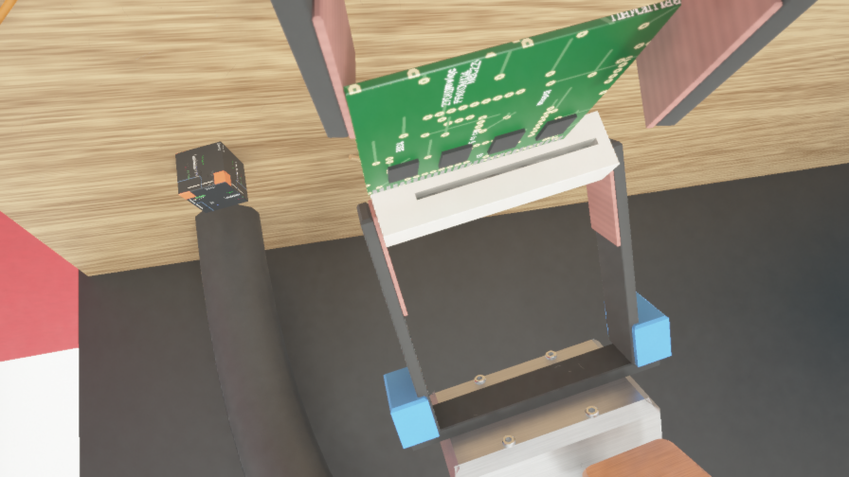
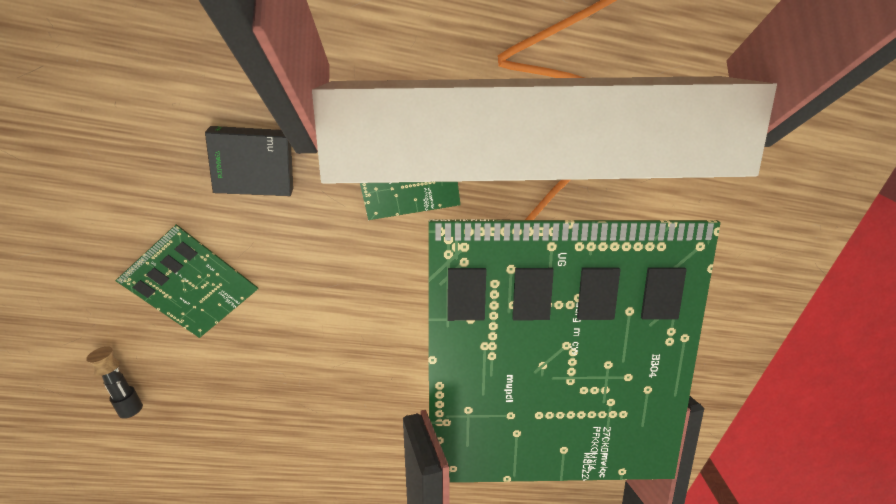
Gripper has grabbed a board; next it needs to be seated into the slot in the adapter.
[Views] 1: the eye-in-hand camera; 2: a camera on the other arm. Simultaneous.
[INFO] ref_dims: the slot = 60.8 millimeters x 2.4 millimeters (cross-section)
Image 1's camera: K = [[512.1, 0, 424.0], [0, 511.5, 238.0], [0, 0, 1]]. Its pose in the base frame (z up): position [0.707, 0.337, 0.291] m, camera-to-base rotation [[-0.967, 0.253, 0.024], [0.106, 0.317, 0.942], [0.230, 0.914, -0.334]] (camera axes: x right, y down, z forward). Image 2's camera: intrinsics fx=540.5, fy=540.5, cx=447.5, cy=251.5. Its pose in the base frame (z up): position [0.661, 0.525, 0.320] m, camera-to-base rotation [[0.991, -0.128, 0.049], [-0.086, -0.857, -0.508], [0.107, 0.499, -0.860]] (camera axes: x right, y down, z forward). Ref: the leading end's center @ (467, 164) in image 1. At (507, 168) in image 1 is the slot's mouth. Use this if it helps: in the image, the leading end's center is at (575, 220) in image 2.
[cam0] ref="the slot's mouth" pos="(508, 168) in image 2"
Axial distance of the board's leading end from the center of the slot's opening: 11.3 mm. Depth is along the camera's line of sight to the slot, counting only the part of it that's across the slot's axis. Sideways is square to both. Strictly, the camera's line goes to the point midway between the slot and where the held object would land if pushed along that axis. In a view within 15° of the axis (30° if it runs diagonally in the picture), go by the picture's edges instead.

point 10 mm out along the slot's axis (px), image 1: (513, 157)
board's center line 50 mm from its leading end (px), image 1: (501, 85)
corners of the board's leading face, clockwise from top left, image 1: (370, 189), (558, 135), (560, 139), (371, 194)
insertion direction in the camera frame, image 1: [-0.02, 0.20, 0.98]
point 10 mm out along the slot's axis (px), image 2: (507, 218)
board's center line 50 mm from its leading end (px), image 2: (556, 426)
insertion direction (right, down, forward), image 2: [-0.01, -0.93, -0.37]
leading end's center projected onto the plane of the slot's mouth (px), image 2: (579, 165)
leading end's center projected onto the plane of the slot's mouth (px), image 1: (463, 176)
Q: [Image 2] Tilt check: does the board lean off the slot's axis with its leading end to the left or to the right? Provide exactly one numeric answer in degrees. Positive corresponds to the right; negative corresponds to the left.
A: 1
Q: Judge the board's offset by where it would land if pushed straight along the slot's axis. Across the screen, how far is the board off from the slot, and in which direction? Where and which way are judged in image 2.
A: 13.6 mm to the right
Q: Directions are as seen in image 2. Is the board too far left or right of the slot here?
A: right
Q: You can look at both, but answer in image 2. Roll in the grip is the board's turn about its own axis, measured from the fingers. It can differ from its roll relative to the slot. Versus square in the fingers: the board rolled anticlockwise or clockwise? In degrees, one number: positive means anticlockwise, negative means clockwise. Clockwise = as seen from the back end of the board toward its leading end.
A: 15
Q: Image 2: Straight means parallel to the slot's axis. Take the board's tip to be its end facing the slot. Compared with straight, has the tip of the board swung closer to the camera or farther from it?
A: farther
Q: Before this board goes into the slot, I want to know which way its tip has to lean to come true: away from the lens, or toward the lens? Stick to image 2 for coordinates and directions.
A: Toward the lens
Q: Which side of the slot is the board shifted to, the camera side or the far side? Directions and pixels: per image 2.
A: The far side, 4.4 mm.
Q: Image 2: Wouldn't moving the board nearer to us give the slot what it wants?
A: Yes
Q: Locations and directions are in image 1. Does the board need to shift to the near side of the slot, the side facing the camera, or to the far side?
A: far
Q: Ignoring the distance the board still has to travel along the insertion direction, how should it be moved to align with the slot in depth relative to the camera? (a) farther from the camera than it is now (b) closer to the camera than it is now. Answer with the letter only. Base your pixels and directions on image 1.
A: a
